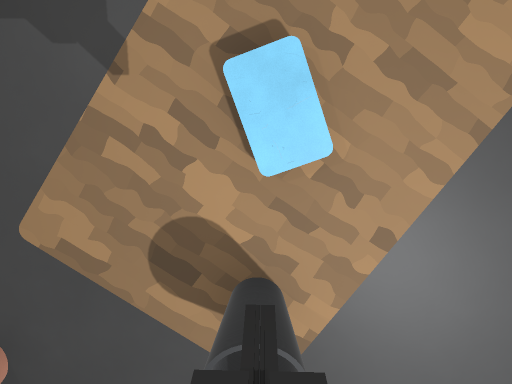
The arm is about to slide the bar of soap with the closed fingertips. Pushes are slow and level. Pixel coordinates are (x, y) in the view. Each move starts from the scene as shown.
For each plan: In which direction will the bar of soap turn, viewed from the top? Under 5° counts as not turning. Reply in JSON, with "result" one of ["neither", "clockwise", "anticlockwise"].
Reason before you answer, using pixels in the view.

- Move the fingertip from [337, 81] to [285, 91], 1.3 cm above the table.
Center of mass: [278, 108]
Looking along the push, its line passes 1.2 cm right of the center of mass.
Pushing on the right turns it counterclockwise.
Answer: {"result": "anticlockwise"}

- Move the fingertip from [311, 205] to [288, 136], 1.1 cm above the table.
Center of mass: [278, 108]
The line of the push goes through the center of mass.
That leaves almost no lever to turn it.
Answer: {"result": "neither"}

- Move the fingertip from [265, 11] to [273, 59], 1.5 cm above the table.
Center of mass: [278, 108]
Looking along the push, its line passes 0.2 cm left of the center of mass.
That leaves almost no lever to turn it.
Answer: {"result": "neither"}

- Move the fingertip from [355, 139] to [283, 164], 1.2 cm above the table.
Center of mass: [278, 108]
Looking along the push, its line passes 4.2 cm left of the center of mass.
Pushing on the left turns it clockwise.
Answer: {"result": "clockwise"}

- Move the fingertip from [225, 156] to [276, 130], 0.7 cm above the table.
Center of mass: [278, 108]
Looking along the push, its line passes 1.4 cm right of the center of mass.
Pushing on the right turns it counterclockwise.
Answer: {"result": "anticlockwise"}

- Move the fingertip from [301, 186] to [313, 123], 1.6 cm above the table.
Center of mass: [278, 108]
Looking along the push, its line passes 2.8 cm right of the center of mass.
Pushing on the right turns it counterclockwise.
Answer: {"result": "anticlockwise"}

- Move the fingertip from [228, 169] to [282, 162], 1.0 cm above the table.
Center of mass: [278, 108]
Looking along the push, its line passes 4.1 cm right of the center of mass.
Pushing on the right turns it counterclockwise.
Answer: {"result": "anticlockwise"}
